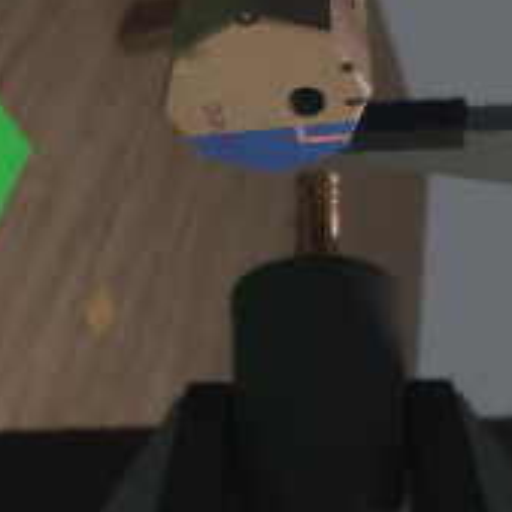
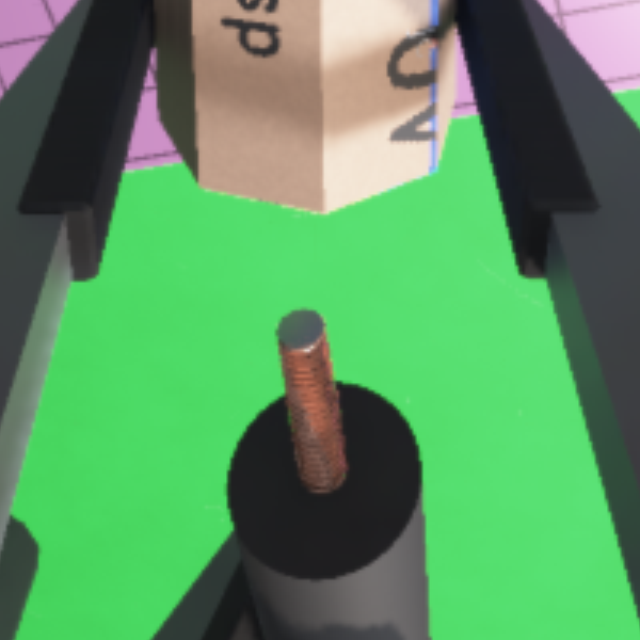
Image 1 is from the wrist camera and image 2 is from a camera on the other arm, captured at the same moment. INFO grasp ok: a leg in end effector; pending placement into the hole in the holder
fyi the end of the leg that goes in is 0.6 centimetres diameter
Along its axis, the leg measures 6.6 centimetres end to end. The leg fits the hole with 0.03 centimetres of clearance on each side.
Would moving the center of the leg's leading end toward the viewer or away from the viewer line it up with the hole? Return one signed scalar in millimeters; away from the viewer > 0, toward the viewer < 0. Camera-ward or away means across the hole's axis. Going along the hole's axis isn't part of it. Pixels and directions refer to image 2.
2.2

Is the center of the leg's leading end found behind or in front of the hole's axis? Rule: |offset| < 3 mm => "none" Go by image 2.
none

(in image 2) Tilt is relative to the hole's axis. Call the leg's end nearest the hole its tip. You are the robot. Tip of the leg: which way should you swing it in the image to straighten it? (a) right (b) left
a

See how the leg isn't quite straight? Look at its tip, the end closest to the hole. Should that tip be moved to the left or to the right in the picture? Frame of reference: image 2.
Right

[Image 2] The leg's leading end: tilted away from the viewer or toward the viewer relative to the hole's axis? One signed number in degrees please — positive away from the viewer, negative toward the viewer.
-1

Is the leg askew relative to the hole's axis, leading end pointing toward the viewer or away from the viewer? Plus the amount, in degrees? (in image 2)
1° toward
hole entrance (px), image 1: (306, 102)
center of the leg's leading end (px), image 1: (315, 180)
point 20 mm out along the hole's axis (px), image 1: (305, 191)
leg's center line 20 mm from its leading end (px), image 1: (317, 301)
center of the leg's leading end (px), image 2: (300, 327)
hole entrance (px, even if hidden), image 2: (320, 150)
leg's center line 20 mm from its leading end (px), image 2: (324, 472)
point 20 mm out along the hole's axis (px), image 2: (323, 306)
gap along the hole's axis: 20.6 mm
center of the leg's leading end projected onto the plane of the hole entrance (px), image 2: (296, 163)
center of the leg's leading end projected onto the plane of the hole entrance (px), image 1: (315, 88)

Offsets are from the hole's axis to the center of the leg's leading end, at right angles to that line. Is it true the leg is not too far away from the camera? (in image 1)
Yes

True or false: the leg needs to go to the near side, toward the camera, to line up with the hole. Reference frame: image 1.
False

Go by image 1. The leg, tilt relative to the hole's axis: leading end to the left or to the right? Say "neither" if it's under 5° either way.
neither
